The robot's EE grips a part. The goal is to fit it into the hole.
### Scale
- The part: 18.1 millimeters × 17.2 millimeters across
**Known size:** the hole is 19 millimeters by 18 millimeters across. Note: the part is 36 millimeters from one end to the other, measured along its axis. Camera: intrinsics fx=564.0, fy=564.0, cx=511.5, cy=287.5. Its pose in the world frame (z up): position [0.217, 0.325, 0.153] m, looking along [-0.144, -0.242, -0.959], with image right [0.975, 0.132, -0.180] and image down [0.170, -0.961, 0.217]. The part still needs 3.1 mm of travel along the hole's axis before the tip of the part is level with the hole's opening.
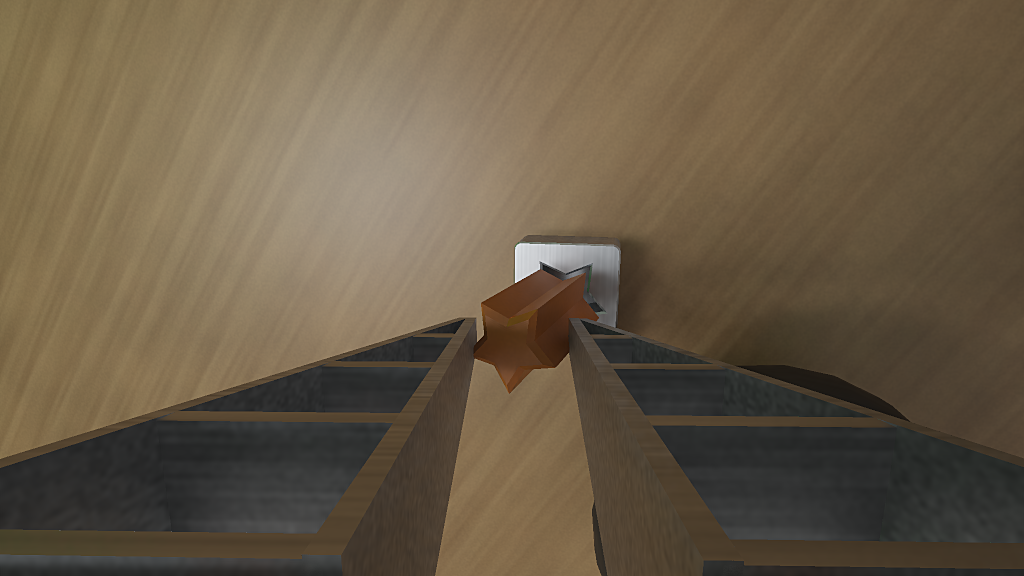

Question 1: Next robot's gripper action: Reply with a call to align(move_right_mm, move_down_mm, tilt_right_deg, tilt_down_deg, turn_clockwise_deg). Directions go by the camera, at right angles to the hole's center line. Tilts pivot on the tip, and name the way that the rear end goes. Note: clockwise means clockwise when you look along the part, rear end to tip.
align(0.0, -0.1, 11, -1, 0)
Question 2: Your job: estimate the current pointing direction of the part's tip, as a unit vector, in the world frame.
[0.19, 0.04, -0.98]
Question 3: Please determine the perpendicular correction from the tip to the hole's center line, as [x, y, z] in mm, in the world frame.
[0.0, 0.1, 0.0]
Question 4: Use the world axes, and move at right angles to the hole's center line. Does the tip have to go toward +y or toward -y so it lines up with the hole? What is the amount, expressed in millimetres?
0.1 mm +y
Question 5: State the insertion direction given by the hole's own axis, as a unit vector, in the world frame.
[0.00, 0.00, -1.00]
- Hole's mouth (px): (565, 297)
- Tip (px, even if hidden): (563, 301)
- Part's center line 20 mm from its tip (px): (536, 323)
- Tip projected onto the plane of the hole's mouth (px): (564, 298)
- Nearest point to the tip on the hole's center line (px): (563, 300)
